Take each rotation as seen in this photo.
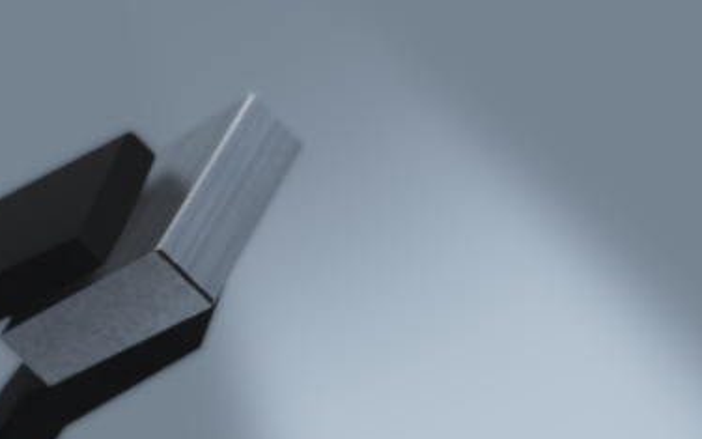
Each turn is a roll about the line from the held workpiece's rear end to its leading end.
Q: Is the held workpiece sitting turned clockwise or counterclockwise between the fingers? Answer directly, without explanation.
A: Clockwise
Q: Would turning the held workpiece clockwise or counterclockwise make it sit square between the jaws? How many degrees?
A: Counterclockwise, 4°
